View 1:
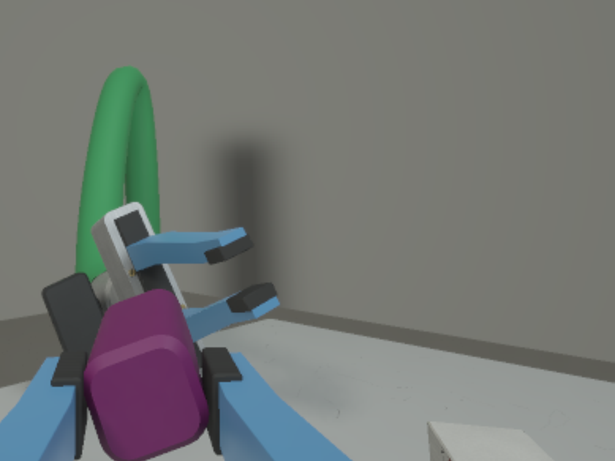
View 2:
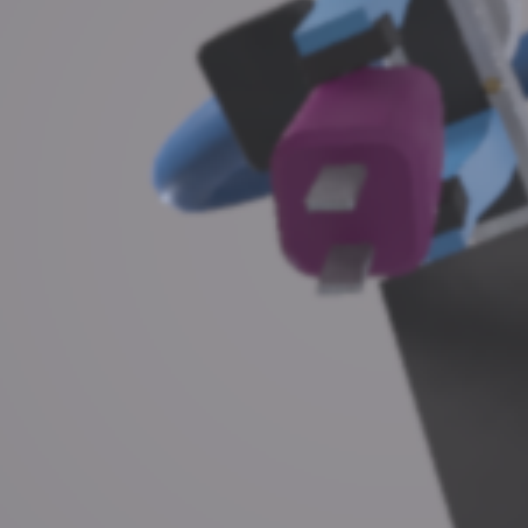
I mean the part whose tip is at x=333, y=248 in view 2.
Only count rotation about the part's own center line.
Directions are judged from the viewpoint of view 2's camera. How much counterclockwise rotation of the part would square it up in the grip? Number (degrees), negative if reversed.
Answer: 19
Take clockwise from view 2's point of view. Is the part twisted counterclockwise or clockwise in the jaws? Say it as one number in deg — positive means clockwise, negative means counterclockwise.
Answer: 19
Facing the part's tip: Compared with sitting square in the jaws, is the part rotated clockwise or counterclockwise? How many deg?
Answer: Clockwise, 19°
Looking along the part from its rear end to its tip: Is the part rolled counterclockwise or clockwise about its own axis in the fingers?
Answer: Counterclockwise
